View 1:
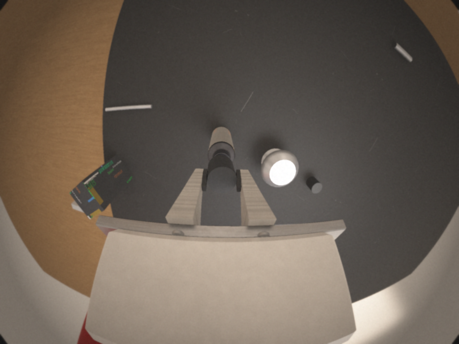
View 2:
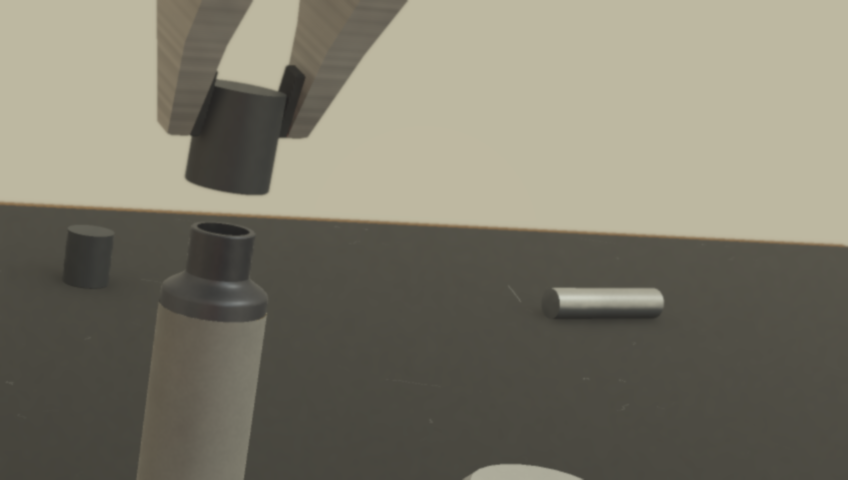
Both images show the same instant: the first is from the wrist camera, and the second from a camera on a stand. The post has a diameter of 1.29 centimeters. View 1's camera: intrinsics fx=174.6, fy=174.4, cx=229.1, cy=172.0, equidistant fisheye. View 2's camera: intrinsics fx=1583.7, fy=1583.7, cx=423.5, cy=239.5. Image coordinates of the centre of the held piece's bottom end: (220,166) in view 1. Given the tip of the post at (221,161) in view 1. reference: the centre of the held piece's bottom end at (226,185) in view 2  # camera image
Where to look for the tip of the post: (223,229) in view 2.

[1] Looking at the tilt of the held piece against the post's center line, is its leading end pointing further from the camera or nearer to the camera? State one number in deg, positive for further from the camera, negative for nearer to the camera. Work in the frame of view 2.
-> -1.3
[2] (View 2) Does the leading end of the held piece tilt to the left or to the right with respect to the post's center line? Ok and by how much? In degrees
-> 2.4° left
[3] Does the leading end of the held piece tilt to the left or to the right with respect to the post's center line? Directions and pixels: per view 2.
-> Left
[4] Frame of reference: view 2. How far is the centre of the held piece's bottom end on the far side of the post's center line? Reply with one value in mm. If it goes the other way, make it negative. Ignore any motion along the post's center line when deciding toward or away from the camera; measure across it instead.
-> -0.5
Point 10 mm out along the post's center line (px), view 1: (221,167)
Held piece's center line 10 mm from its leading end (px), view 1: (221,173)
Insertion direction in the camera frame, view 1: [-0.05, -0.42, 0.91]
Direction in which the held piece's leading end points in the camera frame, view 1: [-0.09, -0.42, 0.90]
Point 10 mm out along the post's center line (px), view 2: (229,180)
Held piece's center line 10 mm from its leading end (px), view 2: (235,136)
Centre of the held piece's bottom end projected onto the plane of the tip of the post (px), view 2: (220,229)
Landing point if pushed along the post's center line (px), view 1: (220,161)
